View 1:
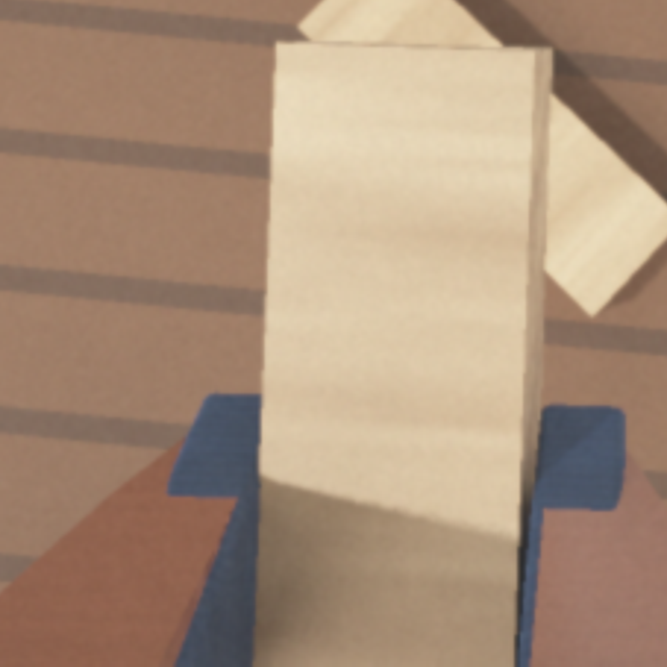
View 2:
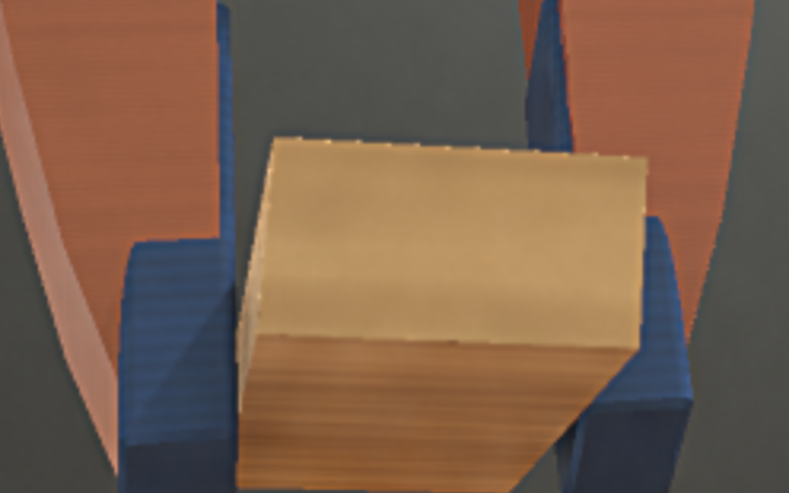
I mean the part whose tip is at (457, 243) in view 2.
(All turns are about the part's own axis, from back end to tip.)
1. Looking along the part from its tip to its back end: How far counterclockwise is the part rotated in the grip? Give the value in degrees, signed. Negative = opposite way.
-6
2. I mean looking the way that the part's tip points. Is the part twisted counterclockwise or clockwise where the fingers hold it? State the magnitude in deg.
counterclockwise, 6°
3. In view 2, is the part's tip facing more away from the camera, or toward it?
toward
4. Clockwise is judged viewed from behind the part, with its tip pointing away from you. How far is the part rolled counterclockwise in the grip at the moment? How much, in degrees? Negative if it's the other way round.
6
